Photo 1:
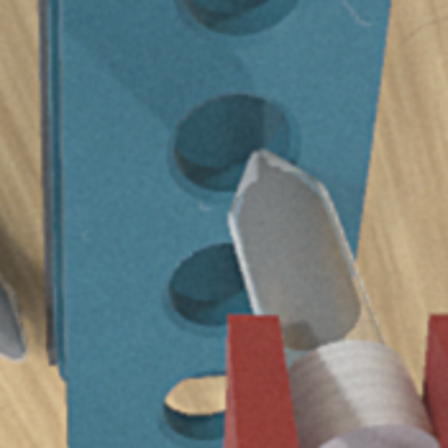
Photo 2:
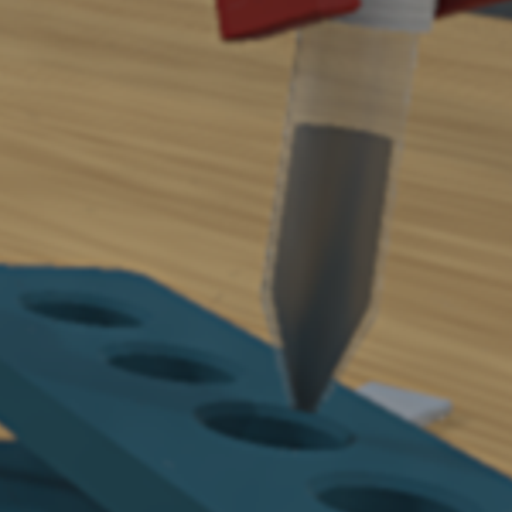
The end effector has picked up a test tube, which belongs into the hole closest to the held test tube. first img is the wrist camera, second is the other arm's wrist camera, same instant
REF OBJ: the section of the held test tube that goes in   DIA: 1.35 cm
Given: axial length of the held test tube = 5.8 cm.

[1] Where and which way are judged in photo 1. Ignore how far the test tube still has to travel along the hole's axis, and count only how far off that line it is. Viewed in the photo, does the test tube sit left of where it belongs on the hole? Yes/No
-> No

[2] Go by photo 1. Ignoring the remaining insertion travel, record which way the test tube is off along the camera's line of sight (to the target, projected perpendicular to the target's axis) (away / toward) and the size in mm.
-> Away, 1 mm
